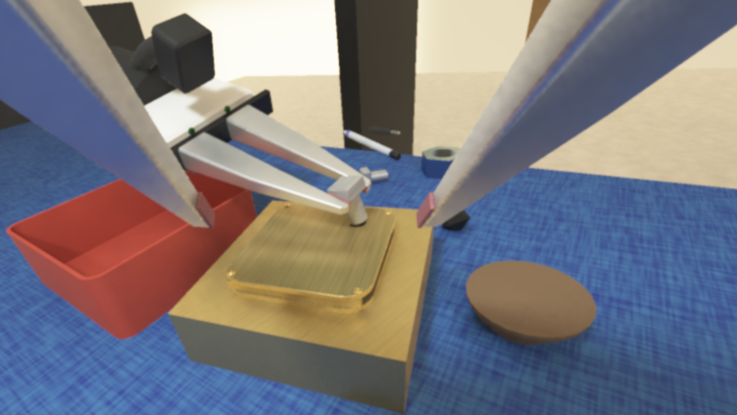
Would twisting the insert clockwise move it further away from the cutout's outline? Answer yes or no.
Yes

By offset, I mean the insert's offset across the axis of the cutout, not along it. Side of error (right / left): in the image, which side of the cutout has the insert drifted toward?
Right

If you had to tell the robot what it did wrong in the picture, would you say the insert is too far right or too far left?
I'd say it's too far right.

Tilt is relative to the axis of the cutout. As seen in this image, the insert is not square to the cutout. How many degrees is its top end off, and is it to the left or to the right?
16 degrees, to the left

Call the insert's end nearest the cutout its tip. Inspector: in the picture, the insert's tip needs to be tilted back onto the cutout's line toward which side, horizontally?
Left

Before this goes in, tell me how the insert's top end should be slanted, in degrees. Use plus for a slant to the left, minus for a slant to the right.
-16°
